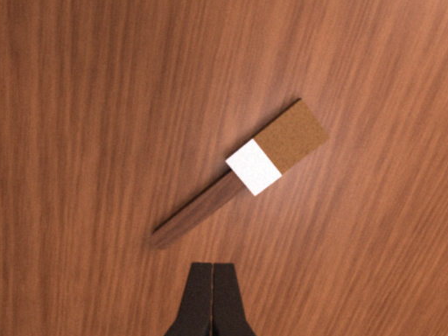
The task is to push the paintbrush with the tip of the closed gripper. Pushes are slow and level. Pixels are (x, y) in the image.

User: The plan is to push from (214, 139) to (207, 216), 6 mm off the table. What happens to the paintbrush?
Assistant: It slides, and turns counterclockwise by about 20° (seen from above).
